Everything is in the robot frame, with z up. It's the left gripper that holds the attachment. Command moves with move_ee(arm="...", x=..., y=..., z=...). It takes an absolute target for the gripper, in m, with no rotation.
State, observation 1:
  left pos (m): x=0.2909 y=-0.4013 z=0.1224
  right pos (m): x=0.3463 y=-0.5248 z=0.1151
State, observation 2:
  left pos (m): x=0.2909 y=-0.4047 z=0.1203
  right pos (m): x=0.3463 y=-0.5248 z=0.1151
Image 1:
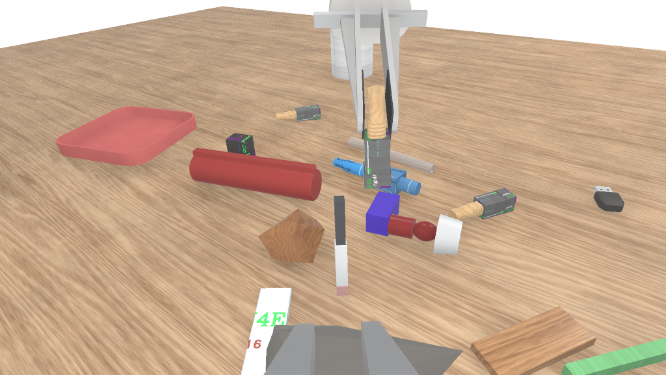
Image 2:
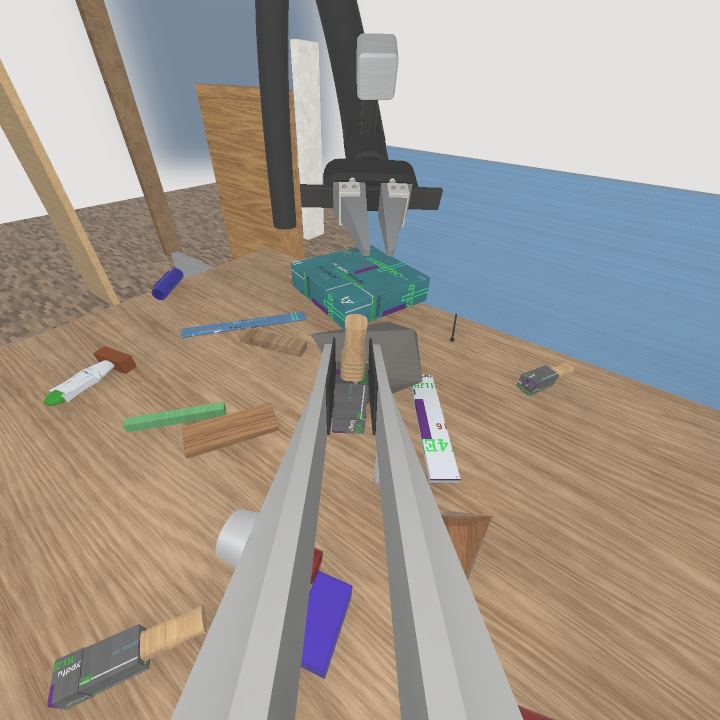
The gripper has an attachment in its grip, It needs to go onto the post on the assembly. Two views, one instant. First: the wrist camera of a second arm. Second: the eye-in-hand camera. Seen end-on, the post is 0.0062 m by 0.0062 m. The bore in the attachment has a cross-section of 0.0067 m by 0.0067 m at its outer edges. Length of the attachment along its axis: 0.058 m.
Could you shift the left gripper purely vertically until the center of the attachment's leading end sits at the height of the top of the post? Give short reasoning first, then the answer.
Now at x=0.2909 y=-0.4047 z=0.1203
Move by x=0.0000 y=0.0000 z=-0.0040
x: 0.2909 + 0.0000 = 0.2909
y: -0.4047 + 0.0000 = -0.4047
z: 0.1203 - 0.0040 = 0.1163
=> move_ee(arm="left", x=0.2909, y=-0.4047, z=0.1163)
